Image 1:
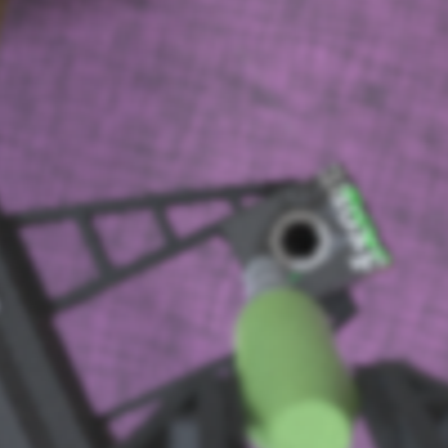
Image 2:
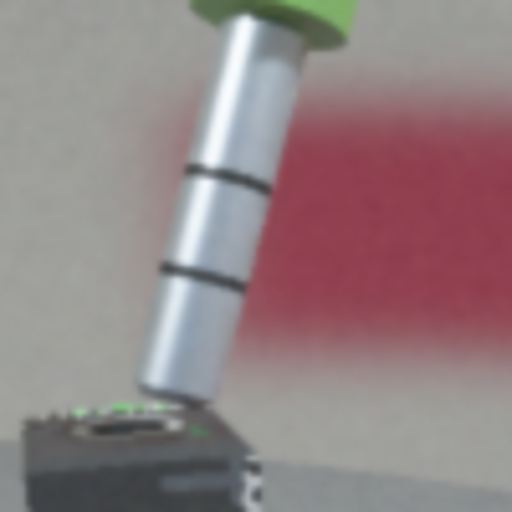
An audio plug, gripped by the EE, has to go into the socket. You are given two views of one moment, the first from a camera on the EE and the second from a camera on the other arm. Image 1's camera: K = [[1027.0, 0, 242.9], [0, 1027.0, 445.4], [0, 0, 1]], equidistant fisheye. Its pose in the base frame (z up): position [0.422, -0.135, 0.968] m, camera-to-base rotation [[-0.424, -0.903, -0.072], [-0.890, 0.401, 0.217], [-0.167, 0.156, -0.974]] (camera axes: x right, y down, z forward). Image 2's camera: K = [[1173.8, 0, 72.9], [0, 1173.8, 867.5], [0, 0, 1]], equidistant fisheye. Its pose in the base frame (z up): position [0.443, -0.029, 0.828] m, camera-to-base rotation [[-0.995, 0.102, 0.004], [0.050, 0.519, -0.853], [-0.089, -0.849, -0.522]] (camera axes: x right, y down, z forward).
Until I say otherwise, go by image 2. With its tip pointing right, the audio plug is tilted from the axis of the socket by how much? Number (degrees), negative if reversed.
-18
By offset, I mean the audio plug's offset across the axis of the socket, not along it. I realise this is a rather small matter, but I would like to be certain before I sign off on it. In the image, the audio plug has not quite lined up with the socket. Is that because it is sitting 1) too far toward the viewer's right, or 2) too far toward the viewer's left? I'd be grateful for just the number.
1
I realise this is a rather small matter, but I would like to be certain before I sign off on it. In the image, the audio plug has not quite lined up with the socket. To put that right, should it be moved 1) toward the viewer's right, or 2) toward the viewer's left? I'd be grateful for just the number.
2
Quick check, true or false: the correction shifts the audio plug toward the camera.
False
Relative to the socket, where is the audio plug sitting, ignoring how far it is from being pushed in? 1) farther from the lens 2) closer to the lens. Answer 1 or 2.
2
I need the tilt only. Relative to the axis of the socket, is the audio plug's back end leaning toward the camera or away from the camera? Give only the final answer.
away
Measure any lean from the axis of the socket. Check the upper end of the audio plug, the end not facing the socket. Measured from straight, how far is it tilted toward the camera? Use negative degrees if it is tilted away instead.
-7°
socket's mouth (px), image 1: [300, 240]
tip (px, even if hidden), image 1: [265, 275]
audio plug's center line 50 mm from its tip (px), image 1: [297, 391]
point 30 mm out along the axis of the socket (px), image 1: [273, 231]
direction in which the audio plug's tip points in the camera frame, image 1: [-0.05, -0.40, 0.92]
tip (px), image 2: [171, 402]
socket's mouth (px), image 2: [127, 427]
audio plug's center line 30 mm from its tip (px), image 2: [268, 22]
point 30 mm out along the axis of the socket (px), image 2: [95, 52]
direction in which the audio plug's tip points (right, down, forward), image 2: [-0.22, 0.88, 0.43]
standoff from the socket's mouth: 3 mm
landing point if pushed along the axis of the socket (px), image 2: [174, 439]
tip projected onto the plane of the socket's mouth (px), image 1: [268, 276]
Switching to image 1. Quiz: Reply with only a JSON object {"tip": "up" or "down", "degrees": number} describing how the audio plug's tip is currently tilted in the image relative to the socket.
{"tip": "up", "degrees": 14}
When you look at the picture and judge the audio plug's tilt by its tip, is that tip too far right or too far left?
The tip is too far left.
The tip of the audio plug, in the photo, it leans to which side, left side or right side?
left
